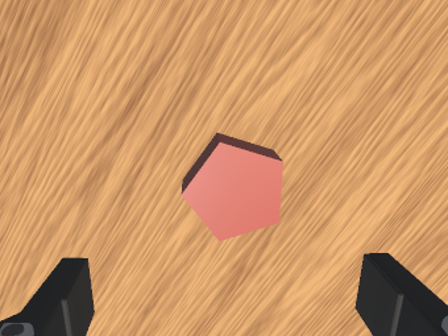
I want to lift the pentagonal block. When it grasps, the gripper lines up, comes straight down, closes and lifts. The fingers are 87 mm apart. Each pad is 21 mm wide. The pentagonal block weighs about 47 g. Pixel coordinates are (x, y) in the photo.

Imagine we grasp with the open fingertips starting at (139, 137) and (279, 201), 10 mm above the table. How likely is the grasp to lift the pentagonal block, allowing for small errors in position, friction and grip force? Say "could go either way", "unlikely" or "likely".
could go either way
